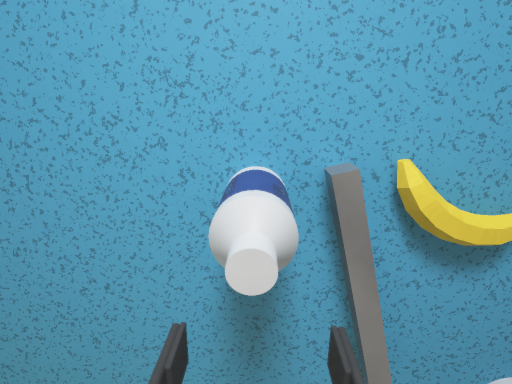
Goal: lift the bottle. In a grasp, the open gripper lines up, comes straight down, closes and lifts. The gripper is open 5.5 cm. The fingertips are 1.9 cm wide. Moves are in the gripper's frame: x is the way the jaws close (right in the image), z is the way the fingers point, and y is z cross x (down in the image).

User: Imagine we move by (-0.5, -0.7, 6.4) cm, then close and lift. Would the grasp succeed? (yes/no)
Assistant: yes
